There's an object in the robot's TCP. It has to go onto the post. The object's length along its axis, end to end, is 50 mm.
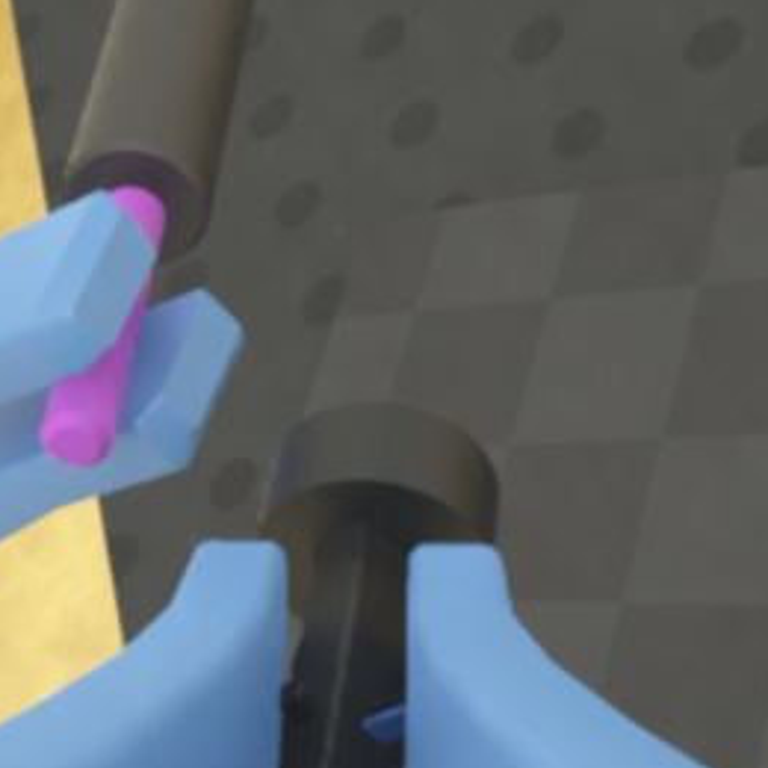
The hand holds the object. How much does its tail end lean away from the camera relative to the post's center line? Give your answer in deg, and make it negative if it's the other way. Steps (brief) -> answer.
Leading end at [384, 484]
20 mm back along its center line: [352, 687]
If it were straight, that would be at [367, 678]
The difference has a component of 11.7 px away from the camera
At about 9.74 px/mm, that's 11.7 / 9.74 = 1.2 mm
Its tail end leans asin(1.2 / 20) = 3° that way, so its leading end points towards the camera
Final answer: 3
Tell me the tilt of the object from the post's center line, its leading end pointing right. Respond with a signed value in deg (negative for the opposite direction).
2
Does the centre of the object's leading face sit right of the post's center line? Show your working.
Leading end at [384, 484], post at [74, 446]
Gap along the axis ≈ 2.1 mm
Pushed straight on, it lands at [386, 465]
Its miss has a component of 310.7 px right
Scale that way ≈ 13.0 px/mm
Offset = 310.7 / 13.0 = 23.9 mm
Final answer: Yes
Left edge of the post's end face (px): [49, 441]
